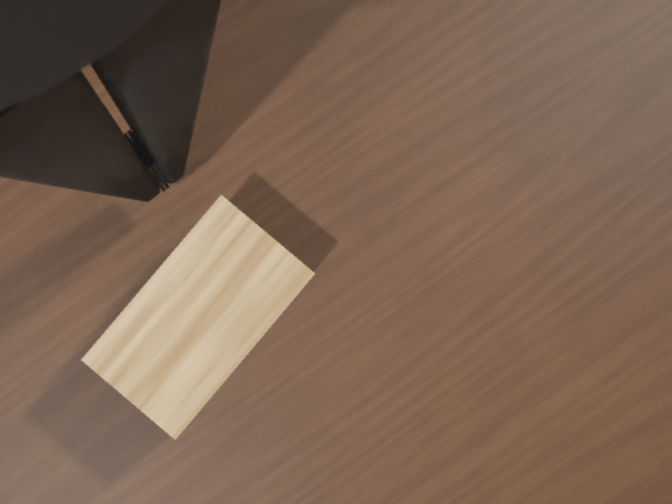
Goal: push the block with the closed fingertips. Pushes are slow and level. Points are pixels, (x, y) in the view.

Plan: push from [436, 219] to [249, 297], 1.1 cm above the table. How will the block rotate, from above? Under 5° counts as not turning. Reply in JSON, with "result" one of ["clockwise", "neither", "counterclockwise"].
{"result": "neither"}
